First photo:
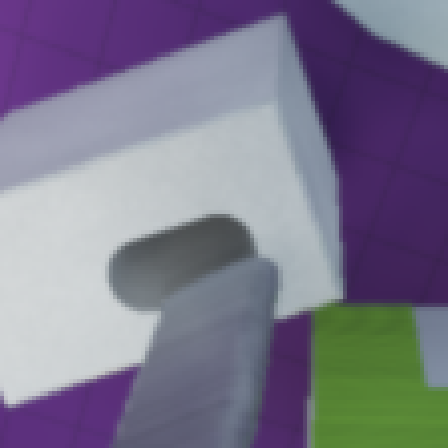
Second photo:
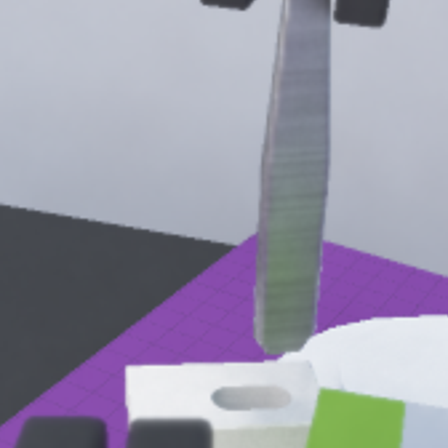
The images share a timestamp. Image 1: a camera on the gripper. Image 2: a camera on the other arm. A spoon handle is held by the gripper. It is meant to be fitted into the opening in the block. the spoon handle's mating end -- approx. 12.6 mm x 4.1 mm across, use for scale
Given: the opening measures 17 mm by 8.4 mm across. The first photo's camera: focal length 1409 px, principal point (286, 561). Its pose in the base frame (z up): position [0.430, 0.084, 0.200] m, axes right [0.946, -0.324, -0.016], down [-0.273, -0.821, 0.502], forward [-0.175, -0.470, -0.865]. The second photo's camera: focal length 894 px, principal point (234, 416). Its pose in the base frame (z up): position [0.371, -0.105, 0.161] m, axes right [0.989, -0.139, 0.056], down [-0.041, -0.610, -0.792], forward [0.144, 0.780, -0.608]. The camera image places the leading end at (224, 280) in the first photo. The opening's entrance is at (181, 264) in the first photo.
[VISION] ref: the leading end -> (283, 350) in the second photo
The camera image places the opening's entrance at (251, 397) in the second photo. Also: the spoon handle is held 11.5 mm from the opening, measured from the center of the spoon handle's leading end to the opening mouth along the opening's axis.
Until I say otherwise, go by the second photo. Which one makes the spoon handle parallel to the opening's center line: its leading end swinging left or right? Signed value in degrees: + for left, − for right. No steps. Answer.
1.9
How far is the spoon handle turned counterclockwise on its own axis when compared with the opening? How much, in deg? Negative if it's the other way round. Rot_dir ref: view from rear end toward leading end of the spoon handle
6.2
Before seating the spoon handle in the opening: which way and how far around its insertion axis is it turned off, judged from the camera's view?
counterclockwise 6.2°
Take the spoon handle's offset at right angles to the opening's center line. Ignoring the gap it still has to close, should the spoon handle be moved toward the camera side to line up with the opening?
Yes
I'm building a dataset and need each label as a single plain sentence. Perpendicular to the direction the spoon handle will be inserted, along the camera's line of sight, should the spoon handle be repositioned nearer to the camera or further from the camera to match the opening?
It should be repositioned nearer to the camera.
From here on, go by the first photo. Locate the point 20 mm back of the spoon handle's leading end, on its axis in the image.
(205, 354)
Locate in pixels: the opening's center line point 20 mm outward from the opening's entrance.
(165, 330)
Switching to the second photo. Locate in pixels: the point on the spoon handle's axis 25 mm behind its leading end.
(290, 235)
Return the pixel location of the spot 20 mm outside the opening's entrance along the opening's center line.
(258, 314)
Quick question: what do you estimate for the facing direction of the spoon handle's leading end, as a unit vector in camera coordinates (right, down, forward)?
[-0.02, 0.80, 0.60]
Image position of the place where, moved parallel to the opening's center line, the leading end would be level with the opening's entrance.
(278, 395)
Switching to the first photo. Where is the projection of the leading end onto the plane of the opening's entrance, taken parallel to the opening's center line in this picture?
(230, 246)
